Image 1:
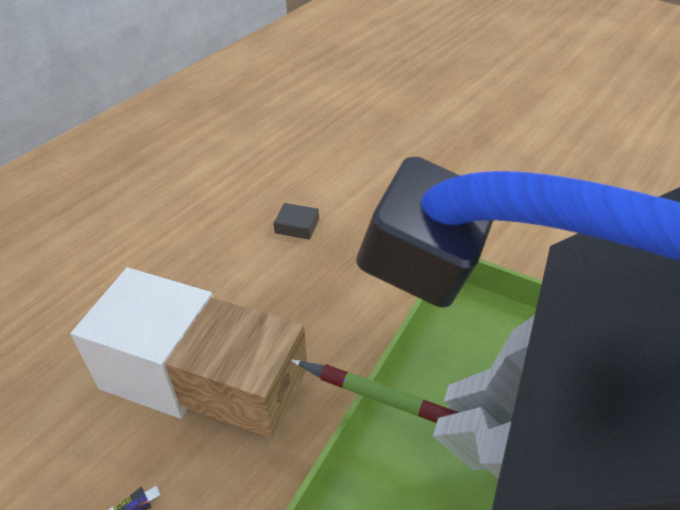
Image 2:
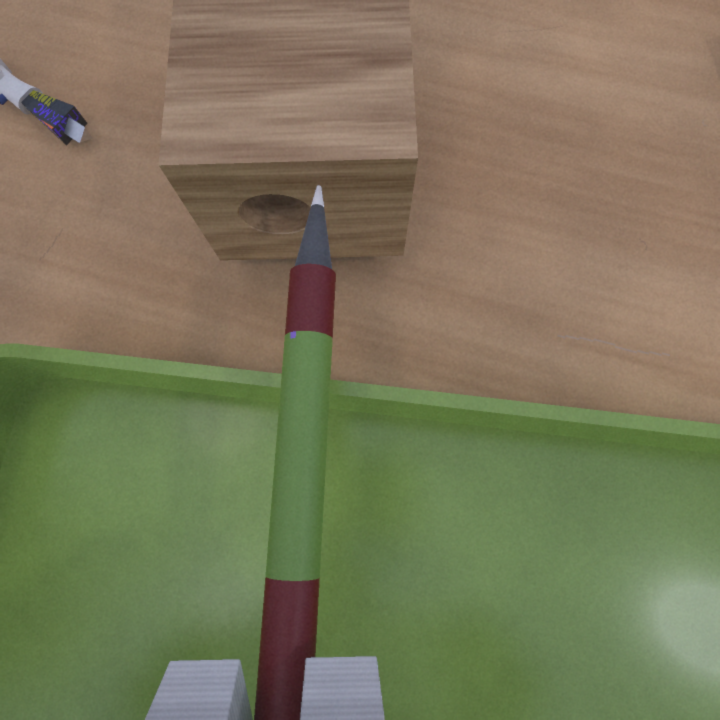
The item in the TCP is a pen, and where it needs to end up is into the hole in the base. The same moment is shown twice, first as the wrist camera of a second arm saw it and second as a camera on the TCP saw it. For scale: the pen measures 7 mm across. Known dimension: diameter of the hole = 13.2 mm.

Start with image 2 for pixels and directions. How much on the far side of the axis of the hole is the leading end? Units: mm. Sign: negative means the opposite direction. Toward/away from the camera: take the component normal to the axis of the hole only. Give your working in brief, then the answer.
Image 2: leading end at [318, 186], hole at [276, 215]
Image 1: leading end at [291, 360], hole at [283, 388]
Let g be the gap along the axis, d the offset away from image 2's camera, and s the offset to the right in image 2
s ≈ 7.0 mm
In image 2 it looks -4.9 mm out along the axis: 0.87 g + 0.5 d - 0.02 s = -4.9
In image 1 it looks -12.0 mm across the axis (down is positive): 0.61 d - 0.79 s = -12.0
Solving: g = 0.6 mm, d = -10.6 mm
So: -10.6

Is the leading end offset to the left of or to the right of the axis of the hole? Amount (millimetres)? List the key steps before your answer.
Leading end at [318, 186], hole at [276, 215]
Gap along the axis ≈ 0.6 mm
Pushed straight in, it lands at [318, 183]
Its miss has a component of 41.7 px to the right
Scale that way ≈ 5.94 px/mm
Offset = 41.7 / 5.94 = 7.0 mm
So: right, 7.0 mm
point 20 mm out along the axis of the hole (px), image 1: [327, 402]
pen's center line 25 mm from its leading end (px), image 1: [345, 380]
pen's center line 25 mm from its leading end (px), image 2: [309, 335]
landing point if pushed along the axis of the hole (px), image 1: [290, 359]

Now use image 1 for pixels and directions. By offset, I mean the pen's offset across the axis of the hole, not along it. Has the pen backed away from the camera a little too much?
No

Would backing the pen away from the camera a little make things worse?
No
